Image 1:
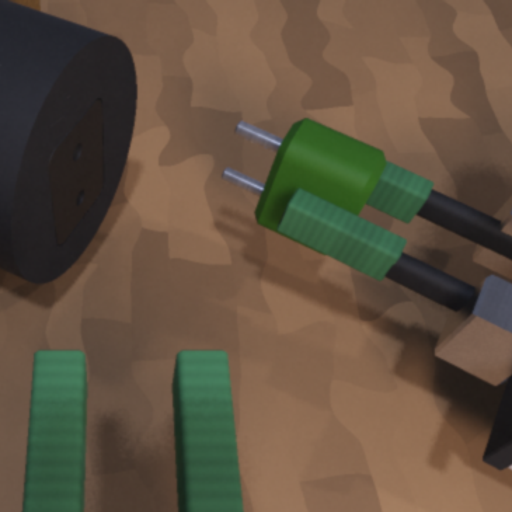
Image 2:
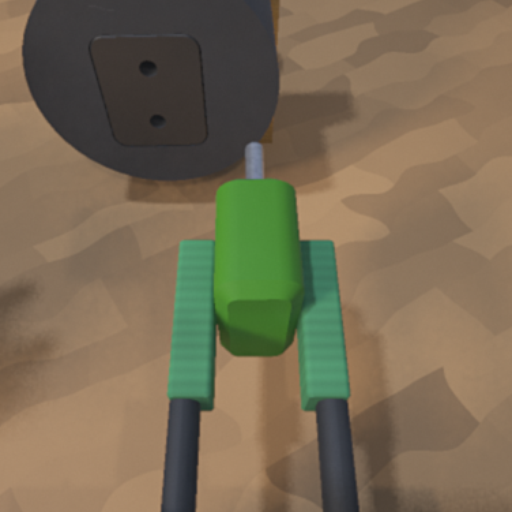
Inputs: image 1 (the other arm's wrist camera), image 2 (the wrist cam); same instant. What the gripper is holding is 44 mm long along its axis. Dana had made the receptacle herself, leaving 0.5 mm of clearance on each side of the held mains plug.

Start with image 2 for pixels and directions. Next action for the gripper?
Tilt the held mains plug's tail end 5° nearer to the camera, pivoting on its leading end. Shift the held mains plug 29.4 mm to the left and 6.3 mm further from the camera. Then push it straight in.
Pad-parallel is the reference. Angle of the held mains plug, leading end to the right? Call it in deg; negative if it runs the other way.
-1
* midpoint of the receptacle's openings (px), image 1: (79,175)
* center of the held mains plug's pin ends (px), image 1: (230,150)
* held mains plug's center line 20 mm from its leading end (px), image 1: (287,176)
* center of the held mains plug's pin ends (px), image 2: (253,173)
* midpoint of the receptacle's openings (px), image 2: (153,96)
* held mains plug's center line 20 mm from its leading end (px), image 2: (255,237)
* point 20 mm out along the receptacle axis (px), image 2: (147,138)
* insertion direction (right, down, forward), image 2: [-0.03, -0.81, 0.59]
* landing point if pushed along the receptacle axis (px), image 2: (249,86)
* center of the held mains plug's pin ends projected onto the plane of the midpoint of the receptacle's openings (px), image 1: (123,111)
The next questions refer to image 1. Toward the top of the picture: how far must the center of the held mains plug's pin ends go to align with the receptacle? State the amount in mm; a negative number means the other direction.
-23.2
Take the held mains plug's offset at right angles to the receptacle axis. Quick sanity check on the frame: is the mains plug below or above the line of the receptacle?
Above
